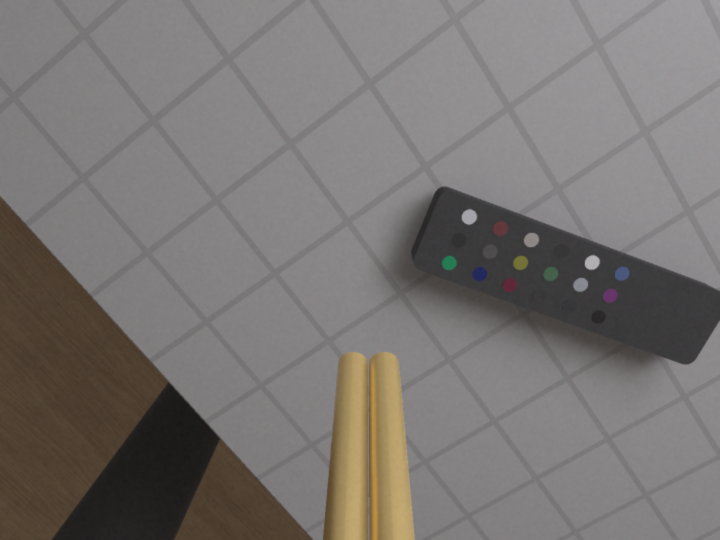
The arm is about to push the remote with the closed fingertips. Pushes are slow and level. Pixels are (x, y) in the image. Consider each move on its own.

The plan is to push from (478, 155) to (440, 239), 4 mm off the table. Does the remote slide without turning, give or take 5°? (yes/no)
no

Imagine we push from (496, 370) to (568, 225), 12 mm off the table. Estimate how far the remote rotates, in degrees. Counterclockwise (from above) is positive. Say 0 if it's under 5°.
-37

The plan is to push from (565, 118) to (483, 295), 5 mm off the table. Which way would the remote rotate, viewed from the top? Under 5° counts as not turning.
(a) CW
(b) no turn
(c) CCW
c

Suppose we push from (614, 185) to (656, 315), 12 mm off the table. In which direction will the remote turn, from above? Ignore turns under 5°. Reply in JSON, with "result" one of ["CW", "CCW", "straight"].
{"result": "CW"}

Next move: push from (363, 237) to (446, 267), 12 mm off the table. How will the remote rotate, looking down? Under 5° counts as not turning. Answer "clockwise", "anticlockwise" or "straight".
straight

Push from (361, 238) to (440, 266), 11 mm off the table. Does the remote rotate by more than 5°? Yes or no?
No

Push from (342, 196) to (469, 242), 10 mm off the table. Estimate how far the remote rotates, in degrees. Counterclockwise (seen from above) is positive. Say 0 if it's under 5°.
0
